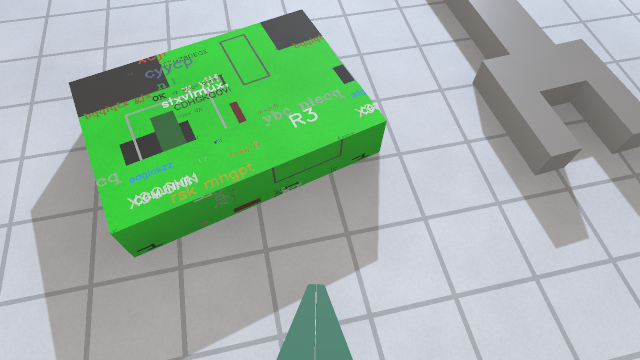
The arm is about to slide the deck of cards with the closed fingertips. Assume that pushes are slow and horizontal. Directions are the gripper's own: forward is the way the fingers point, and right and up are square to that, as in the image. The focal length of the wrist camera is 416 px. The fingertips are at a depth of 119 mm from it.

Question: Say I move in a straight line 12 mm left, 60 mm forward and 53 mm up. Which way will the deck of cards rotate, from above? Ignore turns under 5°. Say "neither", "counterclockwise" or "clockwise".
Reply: counterclockwise

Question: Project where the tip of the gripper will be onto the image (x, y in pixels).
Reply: (287, 84)

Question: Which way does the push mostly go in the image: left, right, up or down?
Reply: up

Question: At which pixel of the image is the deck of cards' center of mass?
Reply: (228, 118)
